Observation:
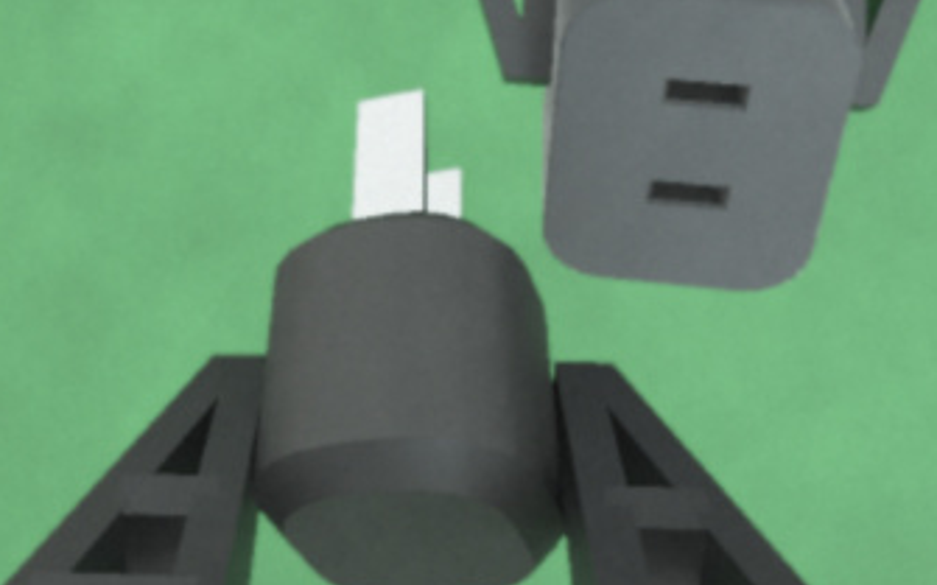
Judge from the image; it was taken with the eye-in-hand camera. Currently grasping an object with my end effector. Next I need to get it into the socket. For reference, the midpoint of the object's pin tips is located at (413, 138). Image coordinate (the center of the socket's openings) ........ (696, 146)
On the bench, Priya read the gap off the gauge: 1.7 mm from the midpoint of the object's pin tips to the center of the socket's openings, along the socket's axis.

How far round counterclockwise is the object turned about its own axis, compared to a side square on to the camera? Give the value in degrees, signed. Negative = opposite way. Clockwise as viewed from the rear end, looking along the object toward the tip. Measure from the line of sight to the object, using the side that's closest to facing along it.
18
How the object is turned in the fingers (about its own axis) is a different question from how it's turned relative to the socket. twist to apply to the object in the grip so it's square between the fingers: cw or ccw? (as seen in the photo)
cw
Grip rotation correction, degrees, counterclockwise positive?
-18°
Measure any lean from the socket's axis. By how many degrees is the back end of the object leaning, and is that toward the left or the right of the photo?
5°, toward the right.
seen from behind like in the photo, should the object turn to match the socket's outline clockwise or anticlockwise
clockwise
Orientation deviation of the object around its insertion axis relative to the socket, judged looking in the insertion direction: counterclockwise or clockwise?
counterclockwise
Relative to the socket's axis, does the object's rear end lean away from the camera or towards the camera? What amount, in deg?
Away, 12 deg
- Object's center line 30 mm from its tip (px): (411, 438)
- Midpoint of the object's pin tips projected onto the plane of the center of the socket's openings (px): (414, 127)
